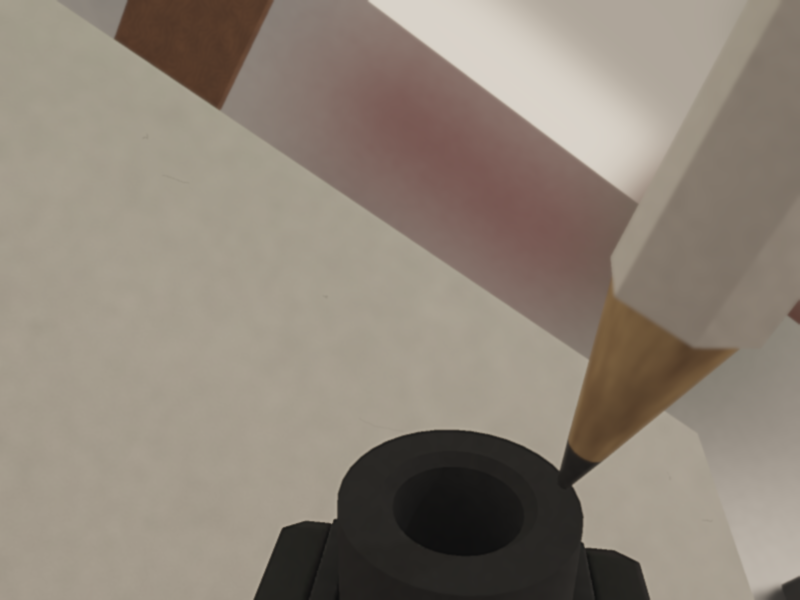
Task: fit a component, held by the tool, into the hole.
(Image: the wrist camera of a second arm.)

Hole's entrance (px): x=458, y=497
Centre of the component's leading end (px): x=563, y=483
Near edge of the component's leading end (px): x=562, y=488
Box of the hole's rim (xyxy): [392, 457, 525, 545]
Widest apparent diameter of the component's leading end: 14 px
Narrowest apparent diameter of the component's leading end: 9 px
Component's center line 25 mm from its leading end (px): x=776, y=152
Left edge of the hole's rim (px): x=394, y=487
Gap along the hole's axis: 4.2 mm
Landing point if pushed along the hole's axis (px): x=556, y=531
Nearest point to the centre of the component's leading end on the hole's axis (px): x=461, y=452
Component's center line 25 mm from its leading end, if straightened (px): x=614, y=108
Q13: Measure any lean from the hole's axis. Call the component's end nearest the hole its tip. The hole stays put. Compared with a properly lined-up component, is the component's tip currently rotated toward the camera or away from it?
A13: The tip is rotated 10° away from the camera.
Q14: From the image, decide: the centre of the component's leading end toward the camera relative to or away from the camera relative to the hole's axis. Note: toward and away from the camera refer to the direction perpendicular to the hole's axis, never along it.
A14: Toward
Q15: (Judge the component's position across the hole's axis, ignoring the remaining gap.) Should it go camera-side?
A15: No.
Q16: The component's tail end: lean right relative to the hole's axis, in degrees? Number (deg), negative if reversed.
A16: 16
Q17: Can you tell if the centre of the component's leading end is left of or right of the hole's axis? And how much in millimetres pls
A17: Right, 7.4 mm
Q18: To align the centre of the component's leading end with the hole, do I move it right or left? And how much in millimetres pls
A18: Left, 7.4 mm
